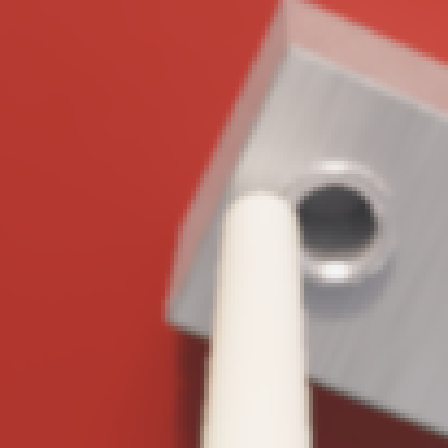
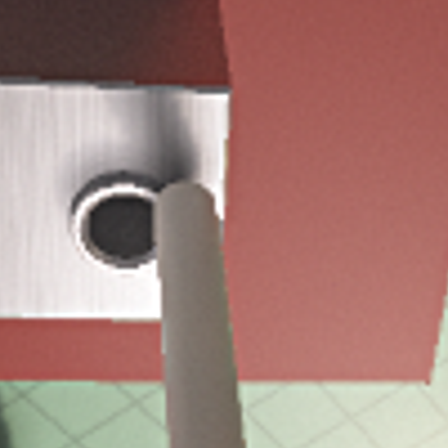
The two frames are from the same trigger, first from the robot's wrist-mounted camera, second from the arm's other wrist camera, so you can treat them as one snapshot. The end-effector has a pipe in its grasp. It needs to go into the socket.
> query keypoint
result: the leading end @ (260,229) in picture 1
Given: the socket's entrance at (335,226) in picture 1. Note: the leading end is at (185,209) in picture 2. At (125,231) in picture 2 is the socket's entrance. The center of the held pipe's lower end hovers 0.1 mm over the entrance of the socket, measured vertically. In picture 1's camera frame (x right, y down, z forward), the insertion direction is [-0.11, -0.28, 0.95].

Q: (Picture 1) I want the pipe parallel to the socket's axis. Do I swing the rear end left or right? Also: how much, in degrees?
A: 0°

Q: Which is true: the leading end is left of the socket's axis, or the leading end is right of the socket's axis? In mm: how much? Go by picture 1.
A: left, 8.7 mm

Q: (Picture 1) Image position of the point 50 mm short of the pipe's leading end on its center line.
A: (257,369)

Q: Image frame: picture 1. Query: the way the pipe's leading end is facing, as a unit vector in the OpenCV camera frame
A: [-0.11, -0.28, 0.95]

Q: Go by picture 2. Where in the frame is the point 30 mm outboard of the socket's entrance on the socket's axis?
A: (130,369)

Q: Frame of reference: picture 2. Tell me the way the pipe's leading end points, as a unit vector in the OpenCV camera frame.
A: [-0.15, -0.68, 0.72]

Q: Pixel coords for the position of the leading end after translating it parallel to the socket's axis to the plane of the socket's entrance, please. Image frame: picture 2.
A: (185,208)

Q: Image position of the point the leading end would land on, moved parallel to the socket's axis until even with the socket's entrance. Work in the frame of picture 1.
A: (260,229)

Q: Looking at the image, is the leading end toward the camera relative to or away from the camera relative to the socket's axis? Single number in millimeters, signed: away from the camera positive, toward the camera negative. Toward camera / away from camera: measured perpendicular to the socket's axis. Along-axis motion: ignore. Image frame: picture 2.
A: -3.2

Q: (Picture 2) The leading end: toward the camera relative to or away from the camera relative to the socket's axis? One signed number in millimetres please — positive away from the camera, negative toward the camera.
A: -3.2
